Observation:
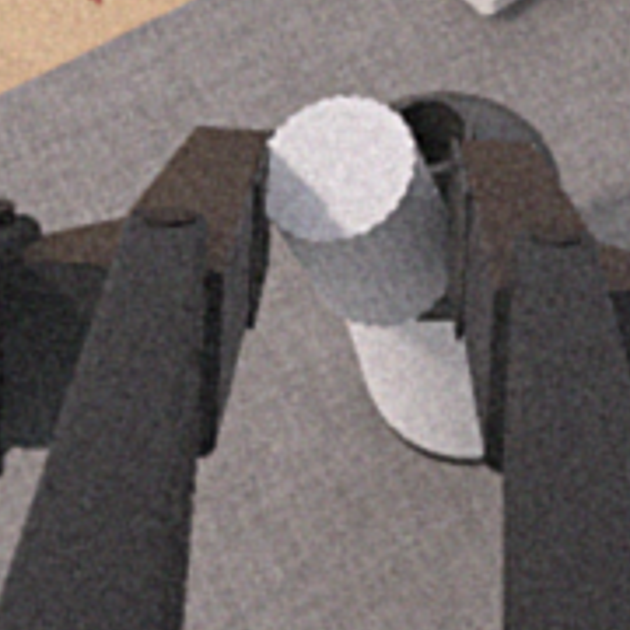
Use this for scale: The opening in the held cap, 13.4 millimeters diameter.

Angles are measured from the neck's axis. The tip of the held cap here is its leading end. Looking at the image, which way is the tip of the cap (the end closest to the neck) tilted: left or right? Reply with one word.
right
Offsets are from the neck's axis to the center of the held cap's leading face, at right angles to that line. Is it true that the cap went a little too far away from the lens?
No
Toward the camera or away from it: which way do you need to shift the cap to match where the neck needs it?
Away
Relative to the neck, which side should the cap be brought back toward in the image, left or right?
Right
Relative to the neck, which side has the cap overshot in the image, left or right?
Left
